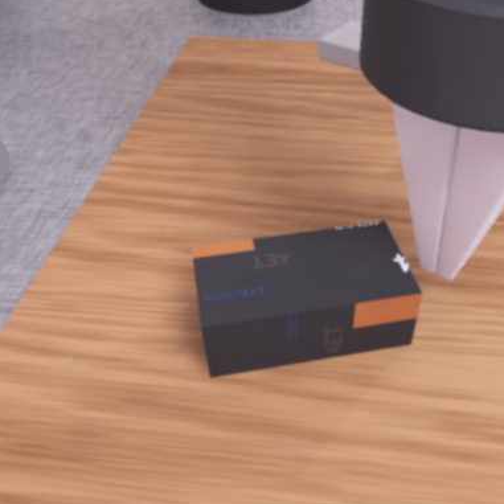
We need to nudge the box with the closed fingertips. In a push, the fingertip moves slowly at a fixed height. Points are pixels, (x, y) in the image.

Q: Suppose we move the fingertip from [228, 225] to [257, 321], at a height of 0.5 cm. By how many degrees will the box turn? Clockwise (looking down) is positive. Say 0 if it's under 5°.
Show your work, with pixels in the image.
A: In the image, it goes mostly down.
The center of mass is at [301, 295]. Projected to the push's height, it's at [301, 311].
The push's line passes left of the center of mass.
Pushing down, left of the center of mass, turns it counterclockwise.
Answer: -41
